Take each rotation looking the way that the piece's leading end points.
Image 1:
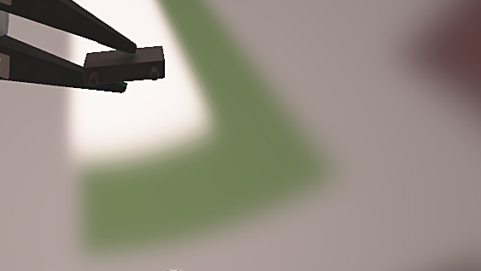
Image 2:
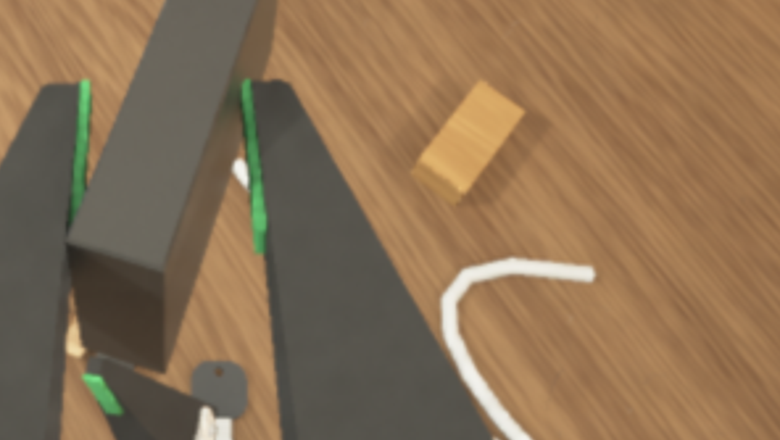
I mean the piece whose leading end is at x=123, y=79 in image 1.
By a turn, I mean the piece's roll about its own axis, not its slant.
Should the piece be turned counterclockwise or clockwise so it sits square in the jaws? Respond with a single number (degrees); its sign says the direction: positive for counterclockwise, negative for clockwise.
19

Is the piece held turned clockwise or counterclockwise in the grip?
Clockwise
